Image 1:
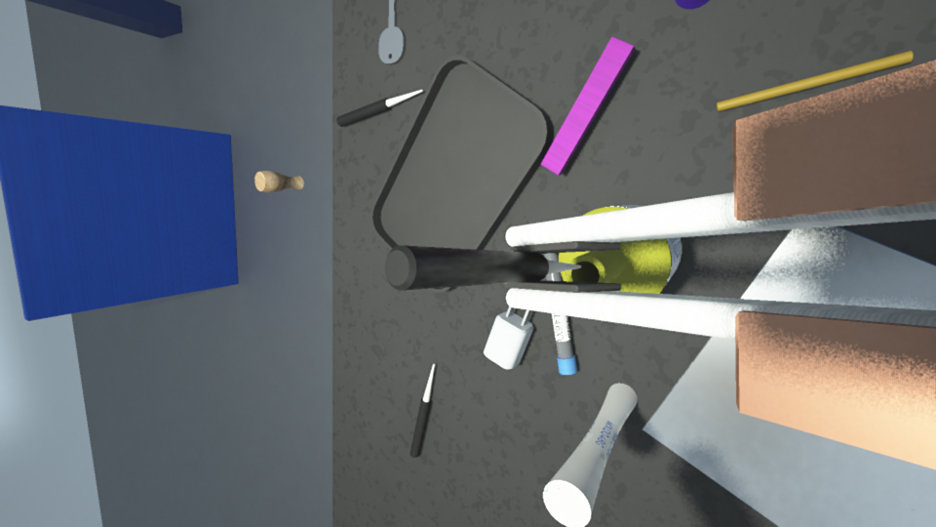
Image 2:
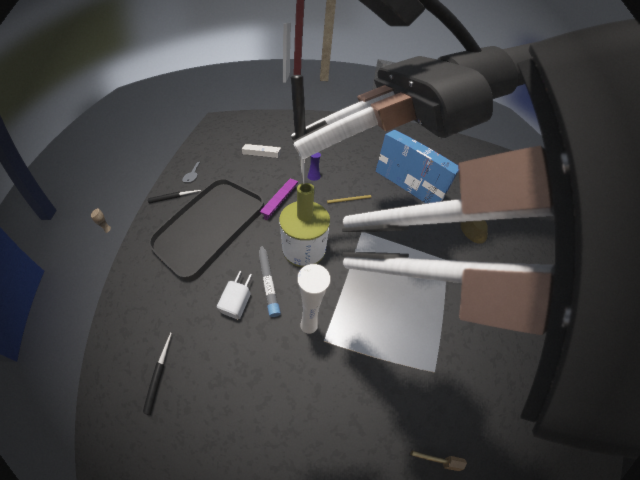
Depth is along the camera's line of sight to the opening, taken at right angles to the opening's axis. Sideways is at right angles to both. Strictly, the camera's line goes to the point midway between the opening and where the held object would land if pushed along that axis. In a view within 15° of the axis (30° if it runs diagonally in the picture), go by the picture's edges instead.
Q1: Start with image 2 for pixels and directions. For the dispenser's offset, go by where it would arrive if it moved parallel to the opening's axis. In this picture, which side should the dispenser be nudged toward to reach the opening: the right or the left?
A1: It should be nudged toward the right.

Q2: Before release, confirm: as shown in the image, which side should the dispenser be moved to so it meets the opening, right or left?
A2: Right

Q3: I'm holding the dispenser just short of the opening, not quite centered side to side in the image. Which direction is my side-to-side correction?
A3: Rightward.

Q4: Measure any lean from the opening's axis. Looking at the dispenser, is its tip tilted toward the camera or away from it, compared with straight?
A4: toward

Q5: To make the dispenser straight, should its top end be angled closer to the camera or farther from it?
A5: It should be angled closer to the camera.

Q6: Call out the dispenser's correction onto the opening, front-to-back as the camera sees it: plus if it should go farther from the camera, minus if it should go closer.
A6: -3.4 mm

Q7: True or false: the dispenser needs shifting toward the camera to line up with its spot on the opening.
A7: True

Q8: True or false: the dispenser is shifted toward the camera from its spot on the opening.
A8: False

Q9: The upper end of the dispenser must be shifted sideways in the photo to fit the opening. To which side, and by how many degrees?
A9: Right, 5°
